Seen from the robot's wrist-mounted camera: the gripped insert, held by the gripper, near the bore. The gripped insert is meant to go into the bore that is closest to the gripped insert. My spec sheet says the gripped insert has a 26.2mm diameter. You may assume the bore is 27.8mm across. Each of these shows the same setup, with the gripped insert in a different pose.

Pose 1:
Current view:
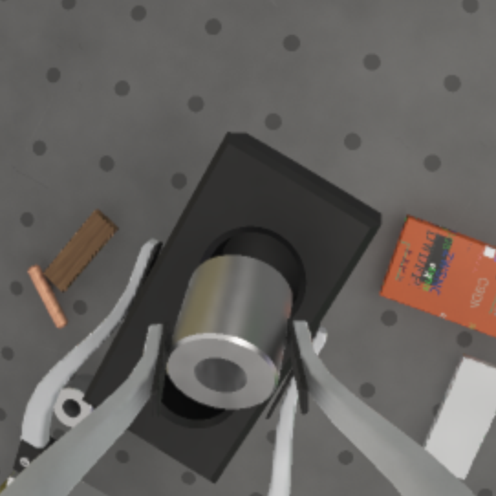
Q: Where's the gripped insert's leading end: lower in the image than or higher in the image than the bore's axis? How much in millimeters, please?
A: higher, 2.0 mm

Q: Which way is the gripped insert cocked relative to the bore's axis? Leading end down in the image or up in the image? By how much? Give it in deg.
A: up, 32 degrees

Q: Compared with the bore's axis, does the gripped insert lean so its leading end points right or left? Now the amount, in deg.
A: right, 1 degree
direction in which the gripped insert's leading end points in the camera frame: [0.19, -0.70, 0.69]

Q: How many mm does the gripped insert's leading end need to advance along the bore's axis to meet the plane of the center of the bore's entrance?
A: Unclear from nearly end-on: probably 23 to 45 mm. A look from the side would settle it.

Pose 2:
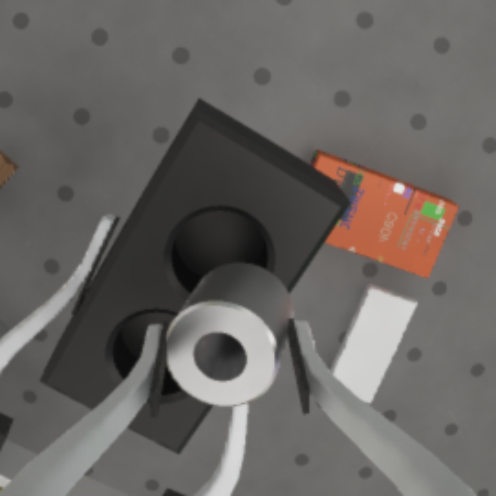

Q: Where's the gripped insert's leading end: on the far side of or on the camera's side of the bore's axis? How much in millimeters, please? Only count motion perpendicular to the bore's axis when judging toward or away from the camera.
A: far side, 5.8 mm

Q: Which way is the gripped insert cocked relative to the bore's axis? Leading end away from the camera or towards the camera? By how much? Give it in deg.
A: towards, 1 degree

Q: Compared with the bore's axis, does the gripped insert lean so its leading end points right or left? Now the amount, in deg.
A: right, 12 degrees
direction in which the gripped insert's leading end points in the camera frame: [0.22, -0.37, 0.90]
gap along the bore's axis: 25.2 mm
